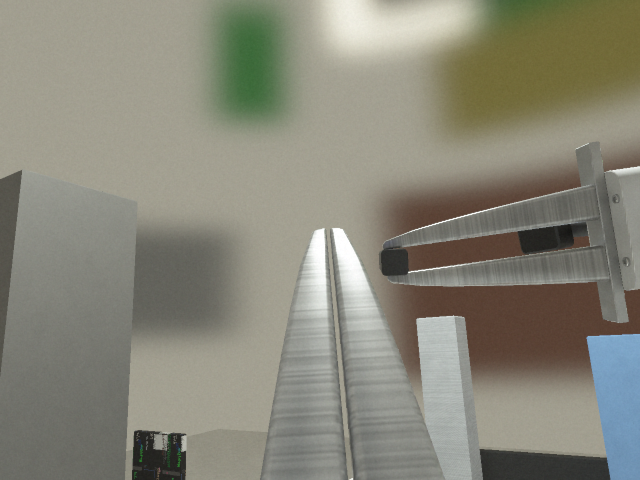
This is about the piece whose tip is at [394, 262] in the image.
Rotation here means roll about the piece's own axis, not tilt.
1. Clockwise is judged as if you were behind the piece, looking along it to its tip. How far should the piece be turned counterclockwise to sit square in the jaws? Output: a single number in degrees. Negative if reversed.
-5

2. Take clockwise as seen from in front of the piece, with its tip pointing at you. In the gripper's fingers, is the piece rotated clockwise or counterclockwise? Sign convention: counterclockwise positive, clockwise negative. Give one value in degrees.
-5

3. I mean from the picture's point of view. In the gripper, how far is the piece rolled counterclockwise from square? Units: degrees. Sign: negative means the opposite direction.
-5
